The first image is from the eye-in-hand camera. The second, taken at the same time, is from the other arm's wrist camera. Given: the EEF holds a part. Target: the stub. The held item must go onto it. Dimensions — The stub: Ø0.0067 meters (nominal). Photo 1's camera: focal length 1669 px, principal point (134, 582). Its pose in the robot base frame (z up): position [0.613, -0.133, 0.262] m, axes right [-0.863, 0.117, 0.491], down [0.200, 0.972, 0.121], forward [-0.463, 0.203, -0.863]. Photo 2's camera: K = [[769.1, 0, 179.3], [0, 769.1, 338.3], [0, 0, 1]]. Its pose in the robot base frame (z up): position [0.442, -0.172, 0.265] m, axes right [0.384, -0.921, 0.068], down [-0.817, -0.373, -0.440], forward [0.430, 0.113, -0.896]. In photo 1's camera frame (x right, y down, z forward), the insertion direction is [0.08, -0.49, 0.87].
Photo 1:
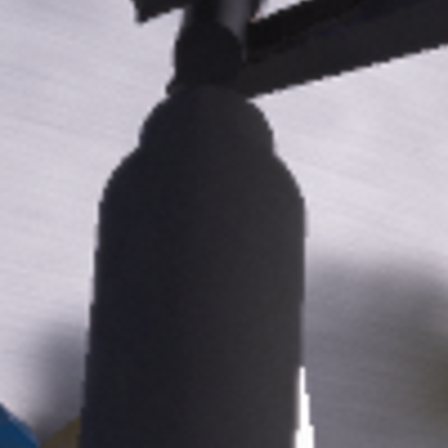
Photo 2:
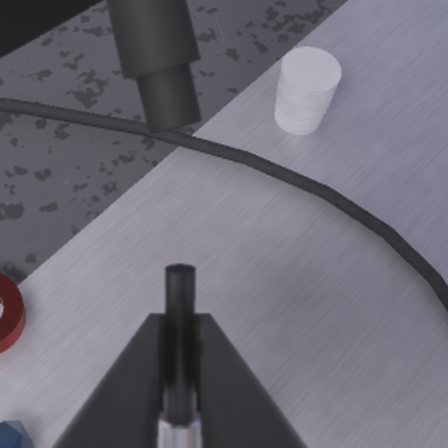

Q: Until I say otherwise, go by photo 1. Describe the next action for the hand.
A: Tilt the part's back end 14.9° up in the image, pivoting on its leading end. Move the part 1.2 mm left and 0.6 mm up in the image. Then push it straight on.
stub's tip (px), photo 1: (207, 57)
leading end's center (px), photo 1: (206, 146)
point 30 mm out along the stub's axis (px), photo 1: (191, 139)
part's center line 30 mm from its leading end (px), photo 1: (192, 378)
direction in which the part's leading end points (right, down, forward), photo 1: [0.06, -0.70, 0.72]
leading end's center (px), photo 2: (175, 127)
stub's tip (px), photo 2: (180, 268)
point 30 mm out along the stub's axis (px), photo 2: (181, 124)
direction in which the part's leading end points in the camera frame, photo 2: [0.24, 0.92, 0.32]
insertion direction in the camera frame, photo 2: [-0.01, 0.91, 0.41]
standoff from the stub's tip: 29.6 mm
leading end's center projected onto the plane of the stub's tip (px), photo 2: (175, 269)
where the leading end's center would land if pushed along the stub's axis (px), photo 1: (220, 64)
